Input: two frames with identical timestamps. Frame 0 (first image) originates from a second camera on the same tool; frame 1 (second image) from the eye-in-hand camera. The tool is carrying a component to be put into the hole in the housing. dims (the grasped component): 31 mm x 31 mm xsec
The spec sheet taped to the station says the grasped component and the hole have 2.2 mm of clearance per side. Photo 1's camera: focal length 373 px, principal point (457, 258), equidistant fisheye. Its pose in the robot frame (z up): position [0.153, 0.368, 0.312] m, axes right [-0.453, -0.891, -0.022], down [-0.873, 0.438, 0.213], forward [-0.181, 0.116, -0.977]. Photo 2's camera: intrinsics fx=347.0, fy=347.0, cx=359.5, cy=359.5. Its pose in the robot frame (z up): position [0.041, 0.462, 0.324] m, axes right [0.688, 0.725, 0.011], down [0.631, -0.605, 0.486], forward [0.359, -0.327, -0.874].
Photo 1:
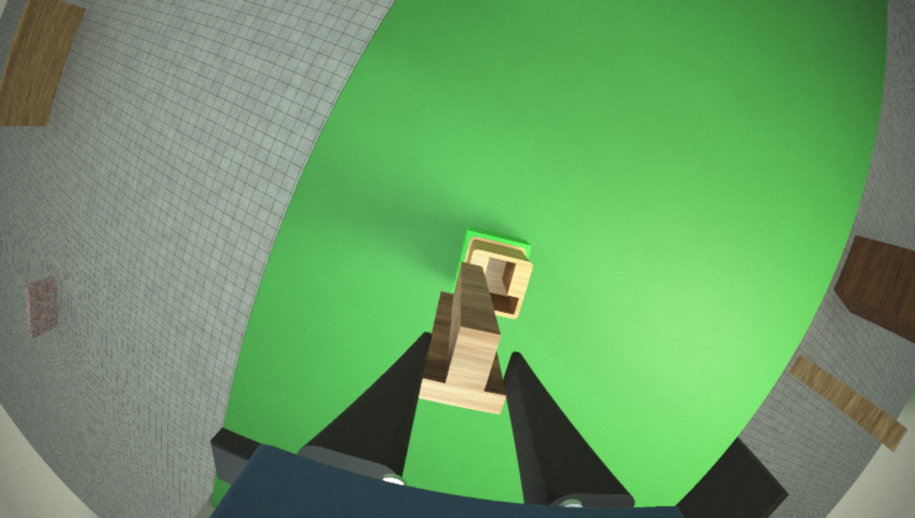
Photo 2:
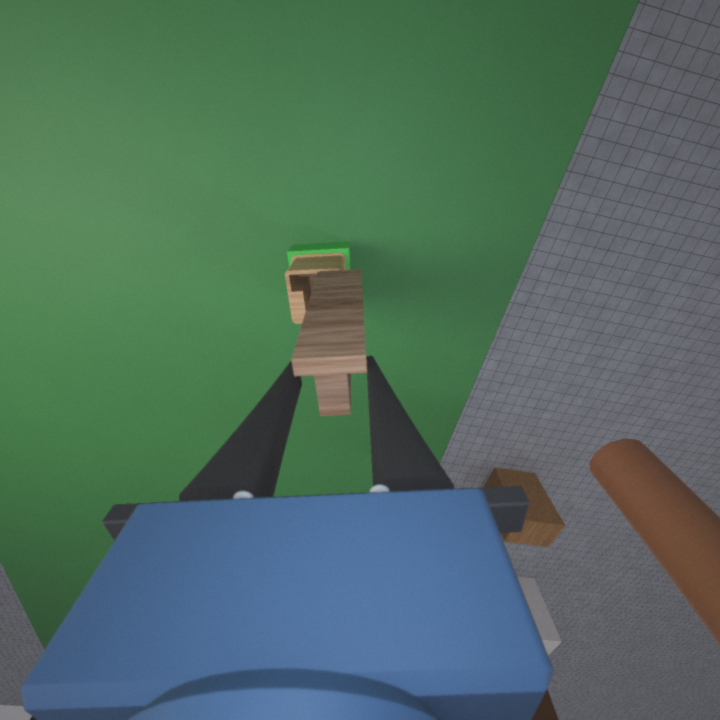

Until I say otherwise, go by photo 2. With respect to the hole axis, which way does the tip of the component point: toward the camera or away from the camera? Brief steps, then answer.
If it were straight, the component would be seen about 18° from end-on
It's seen about 20° from end-on
Its rear end leans 20 - 18 = 2° away from the camera, so its tip points toward the camera
Answer: Toward

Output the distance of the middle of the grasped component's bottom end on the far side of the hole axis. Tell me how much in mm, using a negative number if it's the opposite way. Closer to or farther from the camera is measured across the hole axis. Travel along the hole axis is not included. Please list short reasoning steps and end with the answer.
Photo 2: tip at (341, 291), hole at (315, 296)
Photo 1: tip at (466, 286), hole at (496, 285)
Let g be the gap along the axis, d the offset away from photo 2's camera, and s the offset to the right in photo 2
s ≈ 17.2 mm
In photo 2 it looks -9.9 mm out along the axis: 0.34 g + 0.94 d - 0.09 s = -9.9
In photo 1 it looks -4.6 mm out along the axis: 0.29 g - 0.65 d - 0.7 s = -4.6
Solving: g = 3.2 mm, d = -10.0 mm
Answer: -10.0

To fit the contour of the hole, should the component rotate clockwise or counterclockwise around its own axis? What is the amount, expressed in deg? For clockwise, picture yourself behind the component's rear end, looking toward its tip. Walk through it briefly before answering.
Across its tip, its midline runs from (320, 292) to (362, 289)
Matched to the hole, that would run from (320, 292) to (362, 289)
So it's rolled about 0°
Answer: 0°

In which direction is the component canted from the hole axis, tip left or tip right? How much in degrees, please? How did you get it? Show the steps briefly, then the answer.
Tip at (341, 291)
50 mm back along its center line: (338, 319)
If it were straight, that would be at (338, 316)
The difference has a component of 1.0 px right
At about 1.65 px/mm, that's 1.0 / 1.65 = 0.6 mm
Its rear end leans asin(0.6 / 50) = 1° that way, so its tip points left
Answer: Left, 1°
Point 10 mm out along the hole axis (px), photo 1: (497, 289)
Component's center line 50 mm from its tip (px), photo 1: (467, 309)
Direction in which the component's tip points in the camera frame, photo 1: [0.01, -0.17, 0.98]
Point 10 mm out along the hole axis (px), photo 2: (314, 301)
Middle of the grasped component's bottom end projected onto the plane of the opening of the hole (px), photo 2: (341, 289)
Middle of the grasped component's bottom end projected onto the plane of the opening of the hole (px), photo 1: (466, 284)

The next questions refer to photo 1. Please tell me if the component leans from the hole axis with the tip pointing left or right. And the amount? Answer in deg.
Left, 1°
